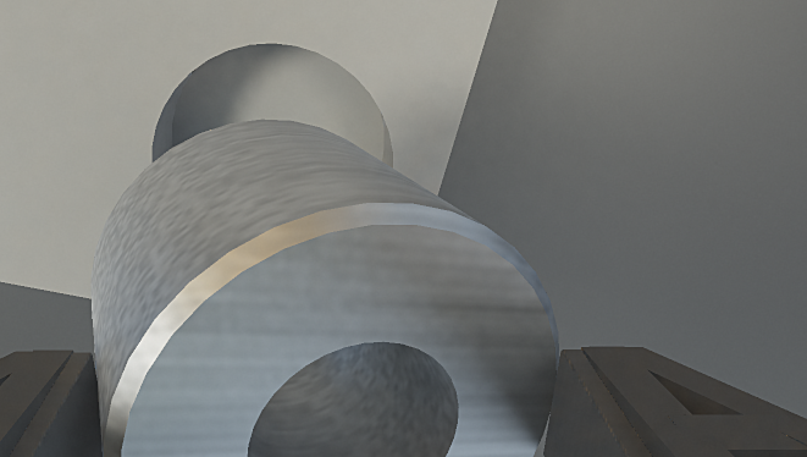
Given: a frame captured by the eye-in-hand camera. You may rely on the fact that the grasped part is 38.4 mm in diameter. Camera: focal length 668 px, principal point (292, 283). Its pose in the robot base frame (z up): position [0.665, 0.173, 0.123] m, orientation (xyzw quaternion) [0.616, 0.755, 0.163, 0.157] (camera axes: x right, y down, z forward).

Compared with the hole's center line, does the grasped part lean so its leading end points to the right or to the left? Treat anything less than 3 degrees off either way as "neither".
Left
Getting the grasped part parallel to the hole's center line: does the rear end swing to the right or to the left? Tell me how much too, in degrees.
Left, 19 degrees
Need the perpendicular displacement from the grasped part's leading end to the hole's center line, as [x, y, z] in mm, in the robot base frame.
[-3.3, -1.6, 0.0]
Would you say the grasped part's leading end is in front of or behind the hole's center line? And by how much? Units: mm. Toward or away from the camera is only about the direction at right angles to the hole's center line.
Behind, 3 mm
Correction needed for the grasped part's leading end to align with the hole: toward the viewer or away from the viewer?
Toward
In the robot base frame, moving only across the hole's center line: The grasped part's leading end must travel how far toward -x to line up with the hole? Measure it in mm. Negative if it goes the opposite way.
+3
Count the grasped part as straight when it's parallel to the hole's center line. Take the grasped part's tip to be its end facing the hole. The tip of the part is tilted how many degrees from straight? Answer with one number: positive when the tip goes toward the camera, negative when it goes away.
-4°
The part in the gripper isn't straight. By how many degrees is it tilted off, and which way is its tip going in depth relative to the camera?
4°, tip away from the camera
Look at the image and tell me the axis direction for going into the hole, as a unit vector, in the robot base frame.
[0.00, 0.00, -1.00]
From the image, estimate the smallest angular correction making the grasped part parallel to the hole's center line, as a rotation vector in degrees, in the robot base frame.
[19, 4, 0]
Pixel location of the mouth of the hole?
(271, 171)
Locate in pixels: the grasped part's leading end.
(262, 285)
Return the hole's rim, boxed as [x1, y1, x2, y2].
[151, 43, 392, 279]
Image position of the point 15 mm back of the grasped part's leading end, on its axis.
(300, 349)
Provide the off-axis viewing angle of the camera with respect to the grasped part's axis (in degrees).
29 degrees
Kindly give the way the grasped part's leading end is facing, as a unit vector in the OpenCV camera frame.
[-0.29, -0.41, 0.86]
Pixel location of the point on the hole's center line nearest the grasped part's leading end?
(253, 257)
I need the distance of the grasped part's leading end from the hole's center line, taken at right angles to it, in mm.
4 mm
